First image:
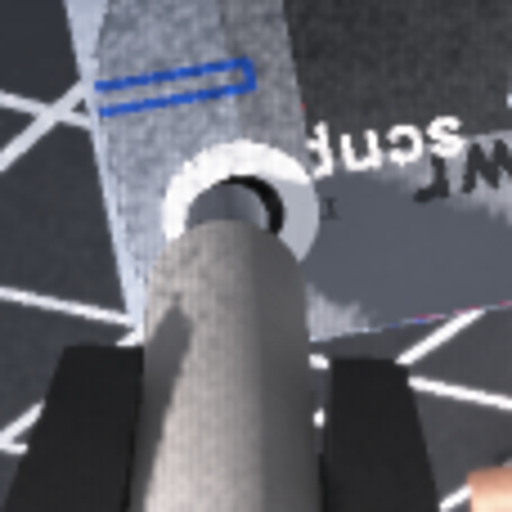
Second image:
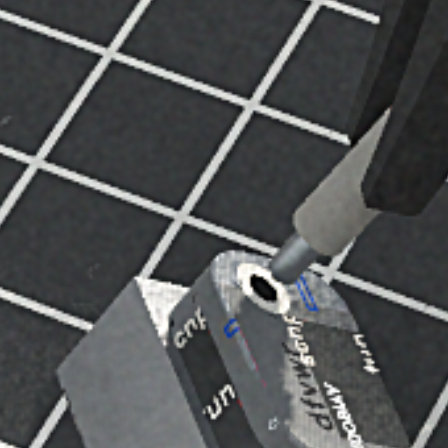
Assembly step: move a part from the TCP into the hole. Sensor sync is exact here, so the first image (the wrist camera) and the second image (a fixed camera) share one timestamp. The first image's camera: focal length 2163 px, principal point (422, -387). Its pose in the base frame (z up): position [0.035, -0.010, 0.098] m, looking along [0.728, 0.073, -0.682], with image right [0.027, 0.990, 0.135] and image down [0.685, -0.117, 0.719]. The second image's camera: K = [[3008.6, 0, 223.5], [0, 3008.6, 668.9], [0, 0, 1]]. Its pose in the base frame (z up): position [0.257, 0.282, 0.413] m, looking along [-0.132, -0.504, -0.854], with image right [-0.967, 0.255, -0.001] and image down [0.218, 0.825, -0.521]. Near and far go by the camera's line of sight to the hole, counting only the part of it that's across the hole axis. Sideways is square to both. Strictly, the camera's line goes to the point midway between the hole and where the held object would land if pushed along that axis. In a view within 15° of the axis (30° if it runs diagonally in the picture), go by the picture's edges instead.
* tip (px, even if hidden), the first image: (226, 216)
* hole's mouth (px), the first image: (241, 215)
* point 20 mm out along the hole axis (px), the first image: (230, 362)
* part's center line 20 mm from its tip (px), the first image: (225, 369)
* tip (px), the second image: (278, 275)
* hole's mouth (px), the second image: (263, 288)
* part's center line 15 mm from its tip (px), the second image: (332, 216)
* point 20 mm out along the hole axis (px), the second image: (335, 206)
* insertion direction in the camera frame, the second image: [-0.57, 0.58, 0.58]
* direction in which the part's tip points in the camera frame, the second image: [-0.57, 0.55, 0.61]
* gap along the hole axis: 2.9 mm
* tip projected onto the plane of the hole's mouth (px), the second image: (268, 287)
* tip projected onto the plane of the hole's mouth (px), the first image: (228, 197)
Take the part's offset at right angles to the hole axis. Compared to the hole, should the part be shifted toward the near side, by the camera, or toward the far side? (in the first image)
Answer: Toward the far side, 1.2 mm.
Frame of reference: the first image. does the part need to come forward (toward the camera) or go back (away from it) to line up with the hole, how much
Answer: back, 1.2 mm
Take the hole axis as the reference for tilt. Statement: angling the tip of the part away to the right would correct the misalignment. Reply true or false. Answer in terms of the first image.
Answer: true
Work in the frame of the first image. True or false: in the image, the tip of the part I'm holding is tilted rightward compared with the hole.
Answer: False
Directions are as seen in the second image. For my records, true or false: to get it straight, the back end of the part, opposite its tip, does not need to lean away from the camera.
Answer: False
